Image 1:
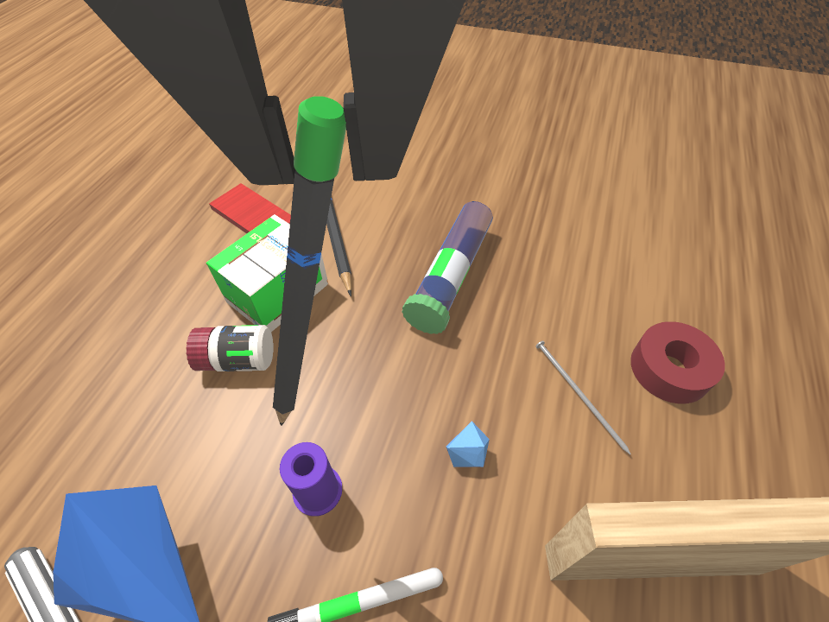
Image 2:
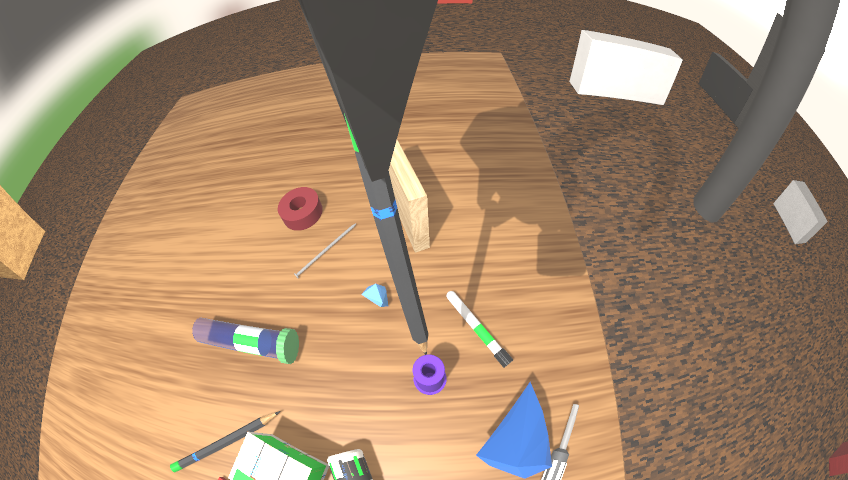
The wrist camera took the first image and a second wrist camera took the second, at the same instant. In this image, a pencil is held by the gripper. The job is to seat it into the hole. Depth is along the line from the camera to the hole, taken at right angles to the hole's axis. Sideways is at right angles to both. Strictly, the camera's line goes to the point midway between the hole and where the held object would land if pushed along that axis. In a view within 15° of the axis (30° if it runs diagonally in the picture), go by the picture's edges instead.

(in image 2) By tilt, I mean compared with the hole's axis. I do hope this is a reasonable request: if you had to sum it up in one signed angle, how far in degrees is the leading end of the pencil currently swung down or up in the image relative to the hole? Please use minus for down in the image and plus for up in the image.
-15°
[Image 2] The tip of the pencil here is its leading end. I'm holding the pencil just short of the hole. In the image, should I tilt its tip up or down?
Up
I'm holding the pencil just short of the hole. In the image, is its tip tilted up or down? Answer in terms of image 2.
Down
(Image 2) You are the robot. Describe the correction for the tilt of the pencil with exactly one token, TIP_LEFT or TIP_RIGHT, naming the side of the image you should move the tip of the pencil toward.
TIP_LEFT
